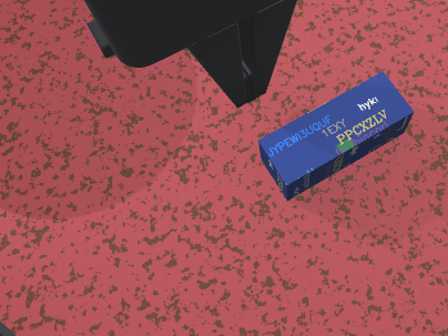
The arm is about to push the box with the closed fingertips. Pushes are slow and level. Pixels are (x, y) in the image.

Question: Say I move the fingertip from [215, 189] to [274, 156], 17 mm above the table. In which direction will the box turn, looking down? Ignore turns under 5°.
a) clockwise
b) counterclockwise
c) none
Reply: c
